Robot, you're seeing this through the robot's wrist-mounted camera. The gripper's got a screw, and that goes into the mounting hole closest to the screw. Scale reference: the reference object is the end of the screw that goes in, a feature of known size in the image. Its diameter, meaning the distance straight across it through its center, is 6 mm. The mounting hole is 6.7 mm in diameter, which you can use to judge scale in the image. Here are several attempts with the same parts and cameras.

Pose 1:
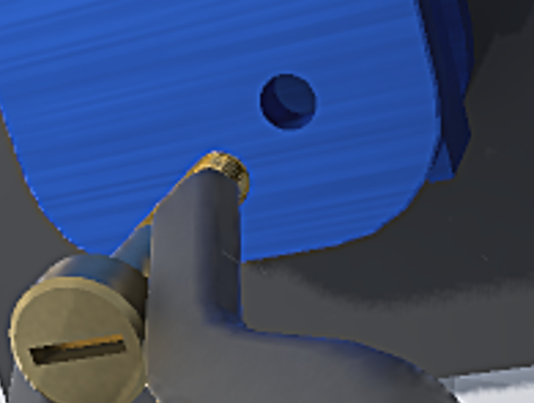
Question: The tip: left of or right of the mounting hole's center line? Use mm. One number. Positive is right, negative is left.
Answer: 0.0
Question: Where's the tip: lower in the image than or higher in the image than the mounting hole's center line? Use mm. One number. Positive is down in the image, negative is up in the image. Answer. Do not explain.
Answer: 0.0
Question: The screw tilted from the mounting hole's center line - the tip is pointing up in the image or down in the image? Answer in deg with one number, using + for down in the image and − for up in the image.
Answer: 0
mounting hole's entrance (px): (288, 102)
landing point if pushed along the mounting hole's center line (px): (288, 102)

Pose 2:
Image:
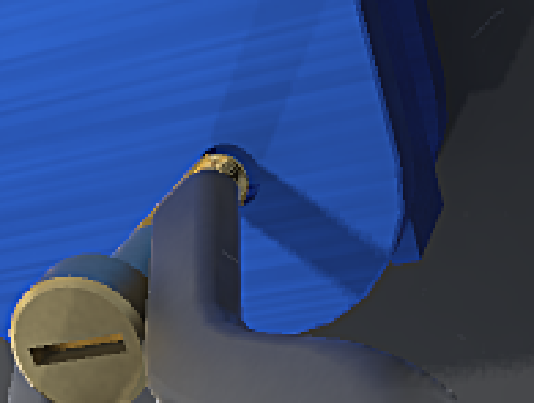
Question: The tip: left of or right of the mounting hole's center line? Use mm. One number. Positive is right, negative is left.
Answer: -0.2
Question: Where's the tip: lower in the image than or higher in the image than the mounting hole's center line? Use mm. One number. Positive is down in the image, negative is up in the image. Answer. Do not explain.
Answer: -0.2
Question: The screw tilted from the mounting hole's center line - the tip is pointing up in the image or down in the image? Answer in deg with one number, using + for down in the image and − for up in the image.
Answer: 0
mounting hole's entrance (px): (228, 176)
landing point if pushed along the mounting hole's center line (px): (226, 174)

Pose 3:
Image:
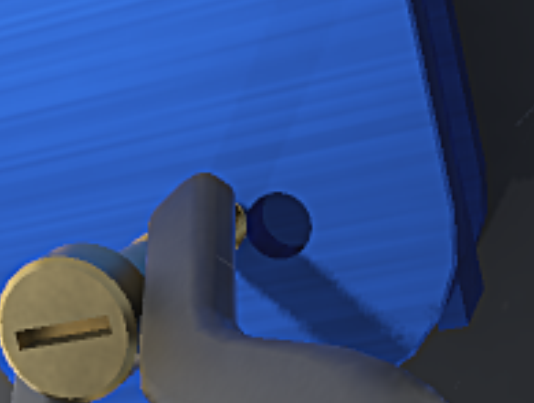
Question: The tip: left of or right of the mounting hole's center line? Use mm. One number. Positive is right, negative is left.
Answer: -5.9
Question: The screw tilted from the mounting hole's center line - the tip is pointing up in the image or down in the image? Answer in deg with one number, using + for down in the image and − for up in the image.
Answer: -2
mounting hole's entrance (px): (278, 226)
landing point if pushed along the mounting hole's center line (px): (220, 223)

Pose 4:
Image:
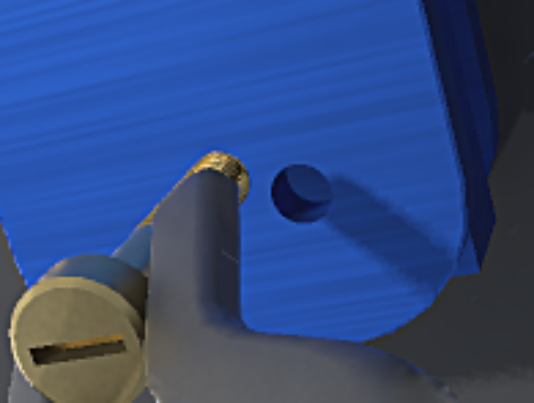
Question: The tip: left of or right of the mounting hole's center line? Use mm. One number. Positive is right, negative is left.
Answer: -5.3
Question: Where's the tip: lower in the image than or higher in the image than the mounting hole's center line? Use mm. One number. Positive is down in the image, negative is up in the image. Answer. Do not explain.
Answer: -5.2
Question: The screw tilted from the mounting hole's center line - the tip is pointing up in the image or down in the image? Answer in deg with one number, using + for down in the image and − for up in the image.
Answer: 0
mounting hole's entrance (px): (301, 194)
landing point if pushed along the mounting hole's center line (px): (254, 142)
